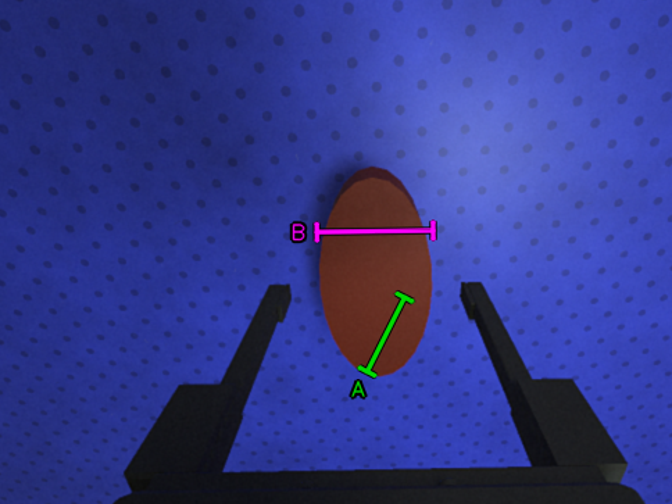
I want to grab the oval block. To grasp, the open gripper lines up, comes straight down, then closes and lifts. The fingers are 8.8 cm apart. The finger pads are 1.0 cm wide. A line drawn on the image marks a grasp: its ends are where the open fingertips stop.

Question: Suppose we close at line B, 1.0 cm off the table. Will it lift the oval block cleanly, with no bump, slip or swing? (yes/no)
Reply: yes
